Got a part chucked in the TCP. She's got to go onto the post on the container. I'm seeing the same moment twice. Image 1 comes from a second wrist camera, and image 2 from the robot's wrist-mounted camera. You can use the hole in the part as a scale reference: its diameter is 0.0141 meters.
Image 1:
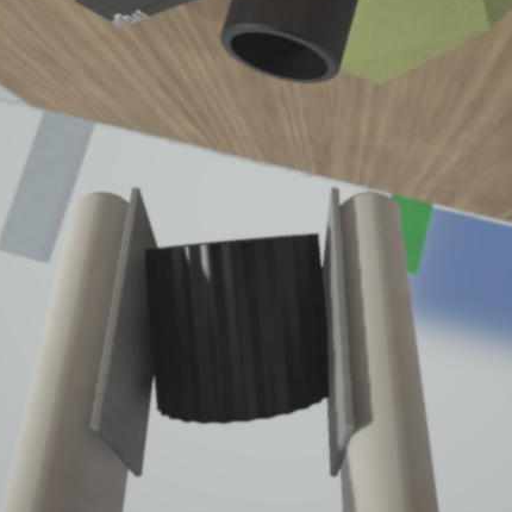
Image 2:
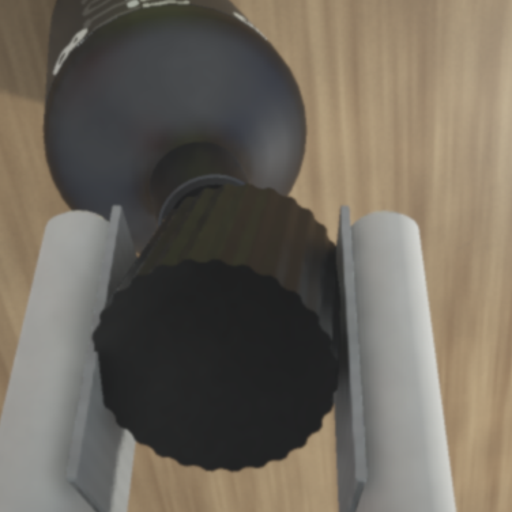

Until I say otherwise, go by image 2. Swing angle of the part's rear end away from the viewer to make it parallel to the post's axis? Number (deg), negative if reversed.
13.1
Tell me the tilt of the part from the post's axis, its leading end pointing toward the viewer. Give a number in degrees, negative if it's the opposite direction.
-13.1
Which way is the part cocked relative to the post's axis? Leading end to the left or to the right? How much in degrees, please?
right, 17.3°
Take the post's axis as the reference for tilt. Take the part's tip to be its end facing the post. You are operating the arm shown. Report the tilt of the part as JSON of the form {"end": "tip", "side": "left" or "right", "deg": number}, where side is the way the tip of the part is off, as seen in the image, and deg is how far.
{"end": "tip", "side": "right", "deg": 17.3}
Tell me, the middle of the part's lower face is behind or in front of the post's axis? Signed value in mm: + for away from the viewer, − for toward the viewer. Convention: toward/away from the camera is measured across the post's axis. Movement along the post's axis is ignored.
-4.5
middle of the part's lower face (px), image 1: (232, 241)
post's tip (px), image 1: (278, 57)
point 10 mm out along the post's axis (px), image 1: (252, 150)
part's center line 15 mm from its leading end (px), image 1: (245, 387)
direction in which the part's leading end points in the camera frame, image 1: [-0.09, -1.00, 0.04]
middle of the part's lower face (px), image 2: (244, 275)
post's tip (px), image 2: (211, 223)
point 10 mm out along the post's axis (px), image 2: (228, 268)
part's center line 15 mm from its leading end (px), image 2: (214, 366)
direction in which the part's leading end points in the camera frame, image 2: [0.09, -0.37, 0.92]
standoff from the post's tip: 18.6 mm
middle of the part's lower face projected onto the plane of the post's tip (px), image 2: (209, 188)
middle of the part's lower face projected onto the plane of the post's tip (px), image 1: (279, 74)
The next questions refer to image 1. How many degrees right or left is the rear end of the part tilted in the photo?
20.9° right.
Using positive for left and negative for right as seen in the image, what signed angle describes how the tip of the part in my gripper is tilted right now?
20.9°
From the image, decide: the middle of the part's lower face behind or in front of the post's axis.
behind
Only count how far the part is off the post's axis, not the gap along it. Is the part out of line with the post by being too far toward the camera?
No
